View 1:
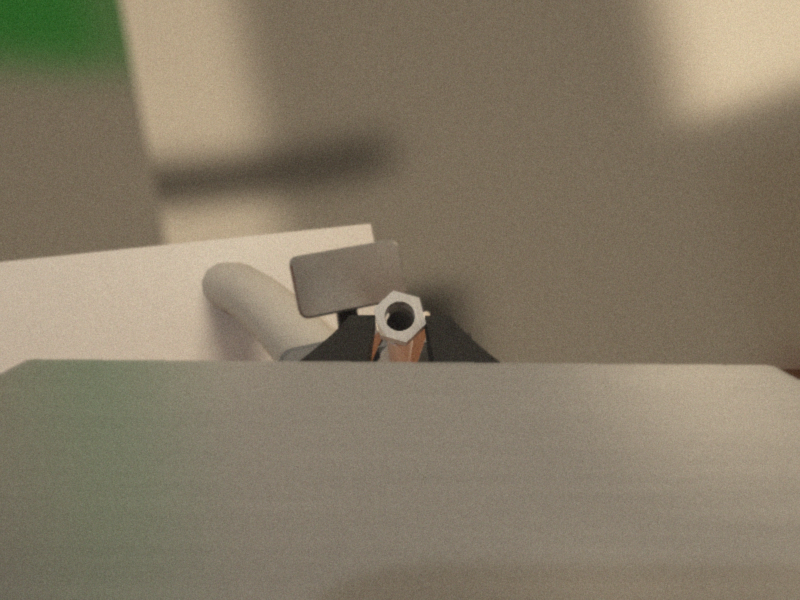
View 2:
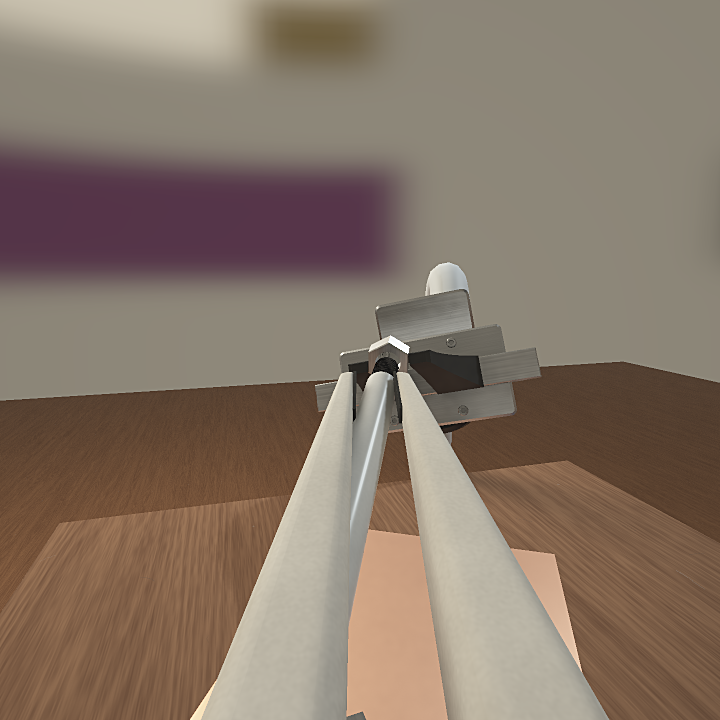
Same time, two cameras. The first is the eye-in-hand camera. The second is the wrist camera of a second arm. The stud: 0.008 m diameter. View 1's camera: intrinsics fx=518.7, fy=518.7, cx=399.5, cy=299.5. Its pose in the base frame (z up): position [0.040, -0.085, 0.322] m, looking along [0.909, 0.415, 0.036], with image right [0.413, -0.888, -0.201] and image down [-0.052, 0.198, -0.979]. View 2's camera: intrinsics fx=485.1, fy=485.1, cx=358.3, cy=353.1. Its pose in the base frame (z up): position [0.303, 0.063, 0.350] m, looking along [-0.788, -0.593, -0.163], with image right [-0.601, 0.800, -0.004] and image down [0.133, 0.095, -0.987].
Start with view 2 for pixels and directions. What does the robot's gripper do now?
It's lined up and straight, so guide it straight on.
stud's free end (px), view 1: (399, 323)
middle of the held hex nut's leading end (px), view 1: (399, 321)
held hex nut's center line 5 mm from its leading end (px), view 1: (399, 317)
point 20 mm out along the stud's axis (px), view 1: (399, 307)
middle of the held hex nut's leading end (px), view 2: (387, 363)
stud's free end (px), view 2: (386, 367)
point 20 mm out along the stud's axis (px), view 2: (392, 346)
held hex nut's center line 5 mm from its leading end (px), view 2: (389, 358)
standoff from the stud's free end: 3.5 mm
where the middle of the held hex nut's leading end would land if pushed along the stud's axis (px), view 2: (386, 367)
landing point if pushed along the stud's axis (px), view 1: (399, 323)
